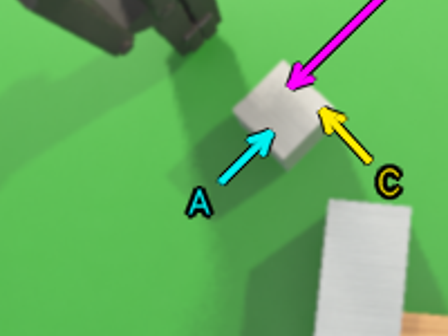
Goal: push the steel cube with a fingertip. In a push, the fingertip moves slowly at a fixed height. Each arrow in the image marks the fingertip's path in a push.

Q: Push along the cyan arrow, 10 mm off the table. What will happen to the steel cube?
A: It slides along with almost no turn.
